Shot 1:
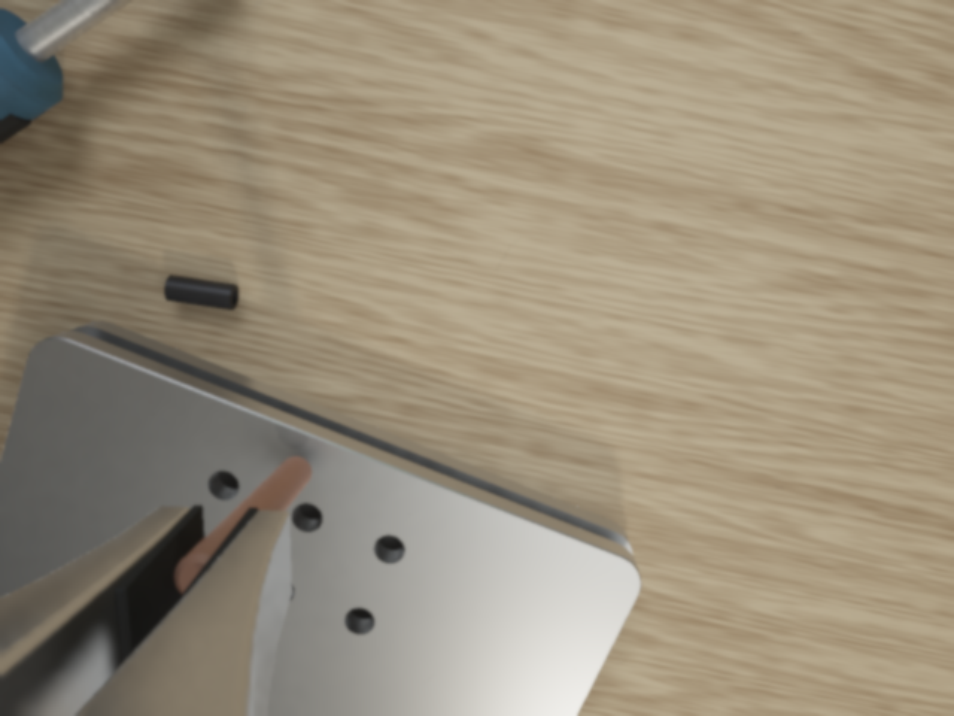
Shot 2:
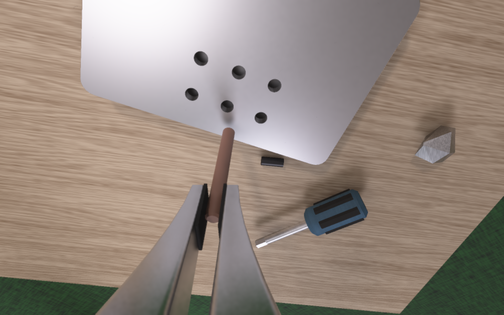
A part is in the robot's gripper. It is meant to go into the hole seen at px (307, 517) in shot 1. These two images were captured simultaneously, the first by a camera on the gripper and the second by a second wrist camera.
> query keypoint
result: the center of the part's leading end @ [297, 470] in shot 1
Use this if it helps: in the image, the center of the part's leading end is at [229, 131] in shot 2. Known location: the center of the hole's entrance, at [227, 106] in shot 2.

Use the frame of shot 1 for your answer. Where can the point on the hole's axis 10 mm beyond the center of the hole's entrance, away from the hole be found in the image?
[295, 536]

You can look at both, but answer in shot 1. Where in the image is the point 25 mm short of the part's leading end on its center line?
[268, 502]

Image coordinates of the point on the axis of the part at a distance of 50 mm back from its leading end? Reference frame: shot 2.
[217, 194]

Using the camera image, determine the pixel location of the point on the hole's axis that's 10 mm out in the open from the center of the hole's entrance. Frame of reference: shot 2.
[225, 113]

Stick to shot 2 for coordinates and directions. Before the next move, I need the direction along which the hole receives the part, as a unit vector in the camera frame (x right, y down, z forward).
[0.00, -0.56, 0.83]

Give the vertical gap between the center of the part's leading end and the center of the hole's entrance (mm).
5 mm

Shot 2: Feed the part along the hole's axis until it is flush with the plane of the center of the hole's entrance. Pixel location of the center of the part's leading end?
[229, 127]

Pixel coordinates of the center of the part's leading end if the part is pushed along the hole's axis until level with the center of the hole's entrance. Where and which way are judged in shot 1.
[302, 463]

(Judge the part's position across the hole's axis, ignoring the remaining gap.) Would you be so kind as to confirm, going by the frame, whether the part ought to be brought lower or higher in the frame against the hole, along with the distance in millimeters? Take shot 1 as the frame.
Lower, 14 mm

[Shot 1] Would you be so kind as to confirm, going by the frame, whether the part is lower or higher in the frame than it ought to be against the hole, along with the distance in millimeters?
Higher, 14 mm

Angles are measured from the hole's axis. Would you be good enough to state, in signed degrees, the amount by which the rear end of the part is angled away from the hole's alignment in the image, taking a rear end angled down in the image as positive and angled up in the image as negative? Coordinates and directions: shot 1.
-8°

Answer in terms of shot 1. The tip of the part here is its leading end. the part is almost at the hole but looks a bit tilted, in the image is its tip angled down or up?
its tip is angled down.

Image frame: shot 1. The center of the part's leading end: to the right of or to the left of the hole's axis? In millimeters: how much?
0 mm

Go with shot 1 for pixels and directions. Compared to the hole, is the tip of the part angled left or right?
Left.

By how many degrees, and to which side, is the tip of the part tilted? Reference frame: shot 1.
3° to the left
